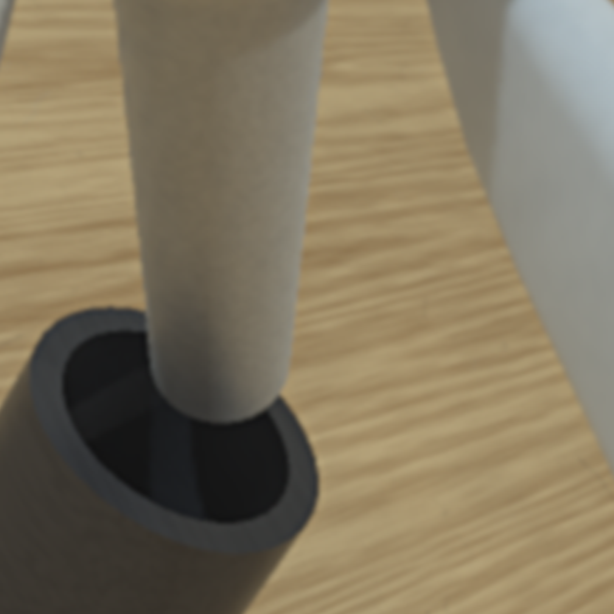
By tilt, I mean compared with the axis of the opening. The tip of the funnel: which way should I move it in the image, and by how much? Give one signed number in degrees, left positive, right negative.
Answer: 17°

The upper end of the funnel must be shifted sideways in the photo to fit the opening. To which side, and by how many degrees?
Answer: Right, 17°

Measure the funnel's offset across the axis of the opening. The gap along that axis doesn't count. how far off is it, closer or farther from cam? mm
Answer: farther, 5.3 mm

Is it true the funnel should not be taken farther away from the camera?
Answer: Yes

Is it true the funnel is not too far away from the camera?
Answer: No

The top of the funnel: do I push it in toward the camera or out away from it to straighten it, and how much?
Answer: Out away from the camera, 29 degrees
